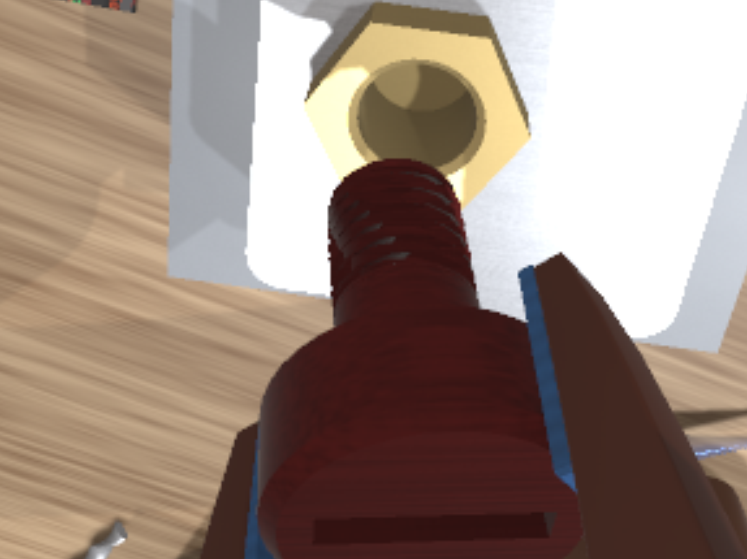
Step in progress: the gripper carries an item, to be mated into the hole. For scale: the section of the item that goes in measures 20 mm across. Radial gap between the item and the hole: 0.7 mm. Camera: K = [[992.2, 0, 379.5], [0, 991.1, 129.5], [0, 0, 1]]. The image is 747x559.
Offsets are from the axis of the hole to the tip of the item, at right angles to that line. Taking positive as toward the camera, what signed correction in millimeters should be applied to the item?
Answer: -2 mm
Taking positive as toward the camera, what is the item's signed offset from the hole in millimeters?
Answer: +2 mm
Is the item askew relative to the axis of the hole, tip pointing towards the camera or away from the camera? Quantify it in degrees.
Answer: 9° towards
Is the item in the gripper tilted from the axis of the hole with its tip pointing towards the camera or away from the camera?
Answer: Towards
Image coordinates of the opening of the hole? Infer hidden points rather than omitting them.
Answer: (416, 122)
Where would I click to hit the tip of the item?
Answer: (392, 206)
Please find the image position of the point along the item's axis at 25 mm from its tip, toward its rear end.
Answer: (409, 335)
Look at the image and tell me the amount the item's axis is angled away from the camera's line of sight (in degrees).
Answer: 42
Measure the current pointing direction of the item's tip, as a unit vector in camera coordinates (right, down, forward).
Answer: [-0.08, -0.60, 0.79]
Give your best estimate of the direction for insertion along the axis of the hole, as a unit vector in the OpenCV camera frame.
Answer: [0.07, -0.46, 0.88]
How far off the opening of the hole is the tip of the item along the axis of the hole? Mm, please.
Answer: 31 mm
